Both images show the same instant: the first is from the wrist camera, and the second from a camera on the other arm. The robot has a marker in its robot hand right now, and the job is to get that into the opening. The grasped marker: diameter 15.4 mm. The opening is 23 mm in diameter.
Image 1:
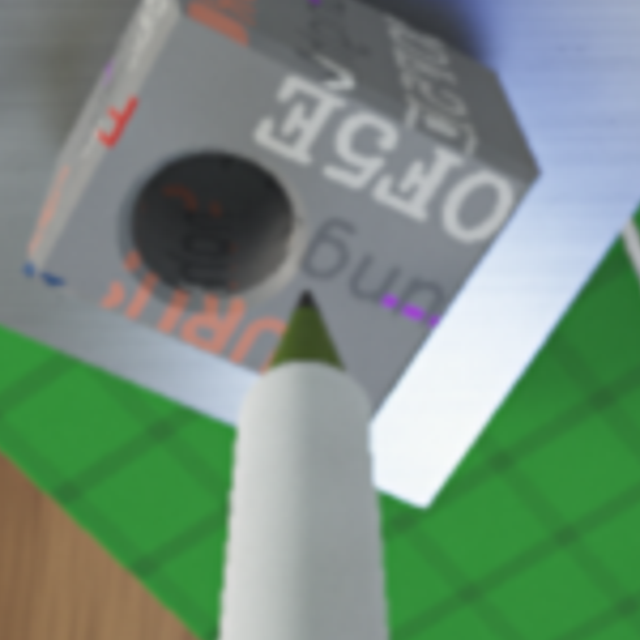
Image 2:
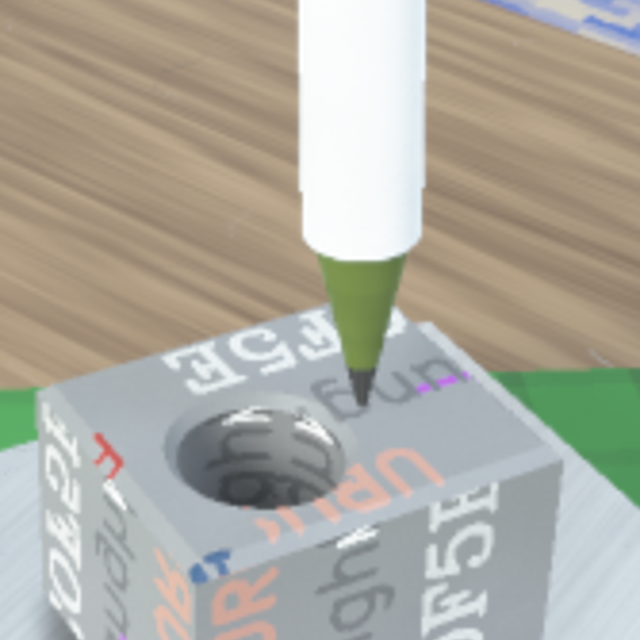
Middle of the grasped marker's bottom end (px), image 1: x=306, y=294
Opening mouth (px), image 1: x=212, y=232
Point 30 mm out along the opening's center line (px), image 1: x=204, y=363
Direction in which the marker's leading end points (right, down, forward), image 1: [0.01, -0.32, 0.95]
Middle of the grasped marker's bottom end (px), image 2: x=361, y=402
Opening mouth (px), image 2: x=261, y=448
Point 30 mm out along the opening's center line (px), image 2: x=267, y=259
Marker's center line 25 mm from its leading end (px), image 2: x=362, y=247
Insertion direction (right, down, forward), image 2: [-0.01, 0.84, 0.54]
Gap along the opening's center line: 3.2 mm
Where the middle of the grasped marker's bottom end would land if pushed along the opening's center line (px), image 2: x=360, y=421
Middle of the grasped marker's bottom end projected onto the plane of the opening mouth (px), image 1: x=305, y=281

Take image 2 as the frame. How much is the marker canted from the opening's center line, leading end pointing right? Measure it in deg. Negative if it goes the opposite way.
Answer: 3

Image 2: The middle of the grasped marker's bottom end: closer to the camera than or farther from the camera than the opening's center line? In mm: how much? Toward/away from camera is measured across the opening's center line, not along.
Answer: 7.2 mm farther
